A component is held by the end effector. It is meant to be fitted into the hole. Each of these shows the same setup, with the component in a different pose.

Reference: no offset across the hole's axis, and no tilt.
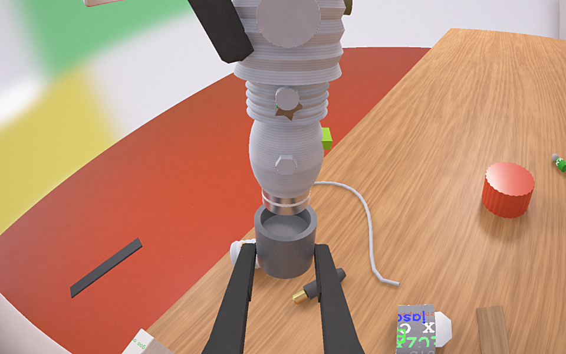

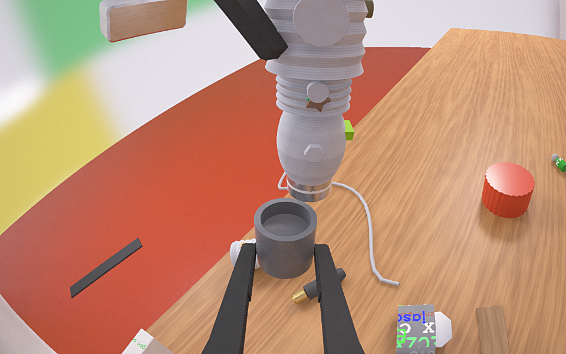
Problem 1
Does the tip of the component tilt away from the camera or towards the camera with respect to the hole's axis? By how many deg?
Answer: 0°
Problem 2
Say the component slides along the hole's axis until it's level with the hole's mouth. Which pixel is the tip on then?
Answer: [307, 204]
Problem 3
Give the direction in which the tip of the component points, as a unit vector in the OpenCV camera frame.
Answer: [0.00, 0.82, 0.57]

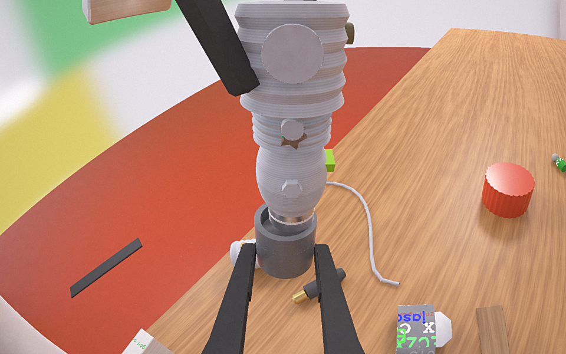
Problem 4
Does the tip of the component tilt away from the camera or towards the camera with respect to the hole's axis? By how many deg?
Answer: 0°
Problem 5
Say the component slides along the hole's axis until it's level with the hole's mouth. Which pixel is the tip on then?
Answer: [291, 217]
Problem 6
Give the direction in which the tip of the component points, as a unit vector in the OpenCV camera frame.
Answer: [0.01, 0.82, 0.58]
